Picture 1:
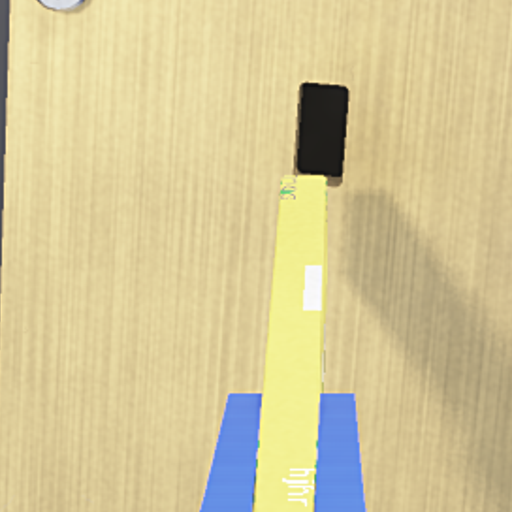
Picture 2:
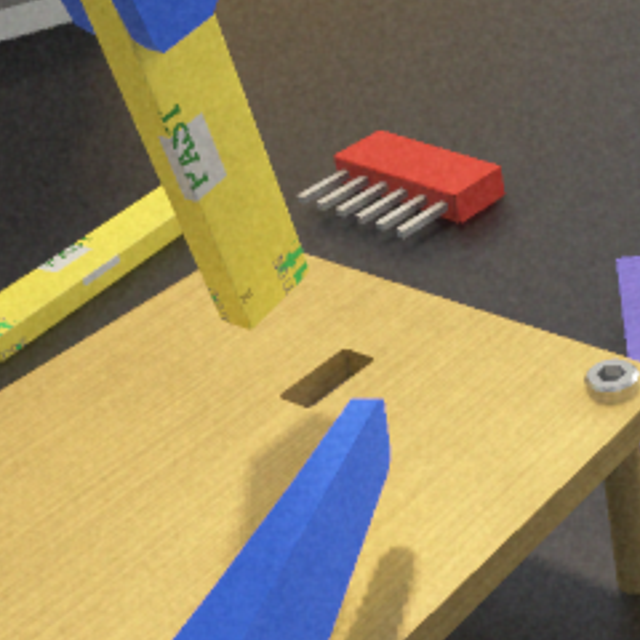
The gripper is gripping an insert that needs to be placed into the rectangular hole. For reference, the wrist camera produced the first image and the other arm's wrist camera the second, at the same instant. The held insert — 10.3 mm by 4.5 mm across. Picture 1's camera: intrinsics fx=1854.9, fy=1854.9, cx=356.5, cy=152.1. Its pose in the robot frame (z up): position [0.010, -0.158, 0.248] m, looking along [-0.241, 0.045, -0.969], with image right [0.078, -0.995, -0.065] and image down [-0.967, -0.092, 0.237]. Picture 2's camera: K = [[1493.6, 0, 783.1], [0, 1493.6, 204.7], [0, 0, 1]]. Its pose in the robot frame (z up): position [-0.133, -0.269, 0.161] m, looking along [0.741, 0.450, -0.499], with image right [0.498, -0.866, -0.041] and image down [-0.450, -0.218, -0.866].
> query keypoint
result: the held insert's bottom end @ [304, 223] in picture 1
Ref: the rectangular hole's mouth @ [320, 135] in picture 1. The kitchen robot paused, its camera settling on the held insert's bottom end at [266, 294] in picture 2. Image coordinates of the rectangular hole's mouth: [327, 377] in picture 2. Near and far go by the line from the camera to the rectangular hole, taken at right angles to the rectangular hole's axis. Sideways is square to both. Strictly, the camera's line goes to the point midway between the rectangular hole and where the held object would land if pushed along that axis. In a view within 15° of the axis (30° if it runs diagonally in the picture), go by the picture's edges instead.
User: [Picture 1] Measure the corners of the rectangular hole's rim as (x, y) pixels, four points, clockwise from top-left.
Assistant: [299, 81], [349, 86], [341, 187], [292, 183]
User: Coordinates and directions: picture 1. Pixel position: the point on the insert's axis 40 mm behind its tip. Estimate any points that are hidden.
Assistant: [291, 446]
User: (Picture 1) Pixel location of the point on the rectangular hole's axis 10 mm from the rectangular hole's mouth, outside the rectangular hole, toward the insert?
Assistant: [312, 157]
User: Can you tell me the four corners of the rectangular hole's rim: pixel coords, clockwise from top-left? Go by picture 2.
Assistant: [276, 396], [344, 347], [376, 358], [309, 409]
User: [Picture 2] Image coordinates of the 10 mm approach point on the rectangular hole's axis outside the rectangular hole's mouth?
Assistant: [310, 308]
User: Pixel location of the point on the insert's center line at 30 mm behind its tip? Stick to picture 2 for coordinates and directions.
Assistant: [179, 79]
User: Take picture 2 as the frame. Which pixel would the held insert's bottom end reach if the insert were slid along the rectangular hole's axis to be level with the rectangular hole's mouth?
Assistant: [293, 402]
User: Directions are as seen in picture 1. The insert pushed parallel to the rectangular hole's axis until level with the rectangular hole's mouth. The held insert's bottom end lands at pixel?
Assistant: [317, 184]
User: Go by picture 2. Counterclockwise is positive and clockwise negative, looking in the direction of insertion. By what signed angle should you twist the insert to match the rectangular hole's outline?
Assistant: -4°
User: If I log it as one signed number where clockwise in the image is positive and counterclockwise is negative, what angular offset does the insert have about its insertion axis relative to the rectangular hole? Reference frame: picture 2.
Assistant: -4°
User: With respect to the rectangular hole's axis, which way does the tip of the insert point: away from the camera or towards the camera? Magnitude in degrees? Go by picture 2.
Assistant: Away, 10°
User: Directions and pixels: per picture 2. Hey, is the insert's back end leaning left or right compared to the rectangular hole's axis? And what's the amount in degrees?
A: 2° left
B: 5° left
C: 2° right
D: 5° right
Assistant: B
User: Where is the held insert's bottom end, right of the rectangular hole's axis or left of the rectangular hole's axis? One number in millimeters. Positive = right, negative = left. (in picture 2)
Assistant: -4.3
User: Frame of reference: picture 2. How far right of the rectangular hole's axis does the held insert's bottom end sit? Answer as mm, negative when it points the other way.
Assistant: -4.3
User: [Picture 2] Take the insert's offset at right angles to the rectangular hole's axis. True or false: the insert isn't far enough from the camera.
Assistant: True
